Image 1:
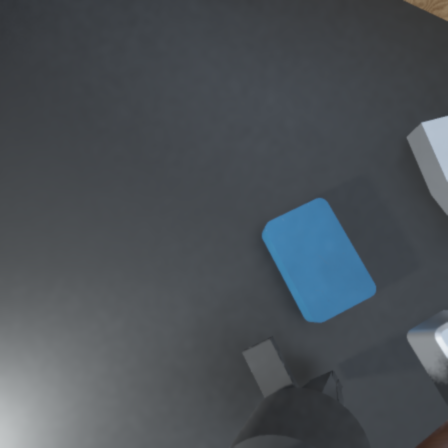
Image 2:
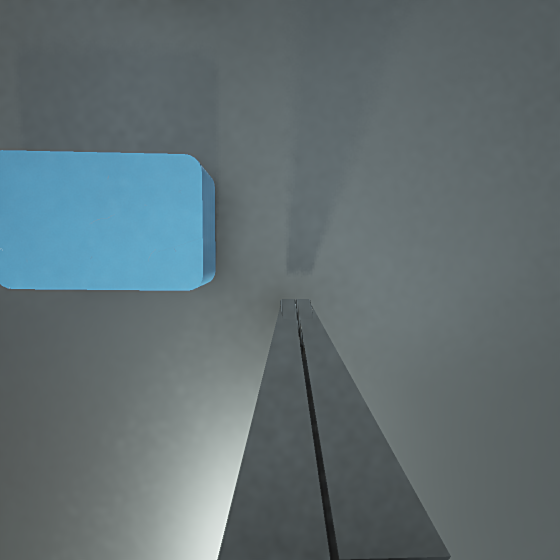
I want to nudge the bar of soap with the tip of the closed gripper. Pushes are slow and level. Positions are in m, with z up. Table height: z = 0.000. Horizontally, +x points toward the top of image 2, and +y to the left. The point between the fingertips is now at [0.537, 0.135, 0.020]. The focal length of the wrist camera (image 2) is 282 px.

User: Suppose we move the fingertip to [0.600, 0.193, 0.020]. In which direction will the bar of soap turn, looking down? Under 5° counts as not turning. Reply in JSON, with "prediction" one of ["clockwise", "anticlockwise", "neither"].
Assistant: {"prediction": "anticlockwise"}
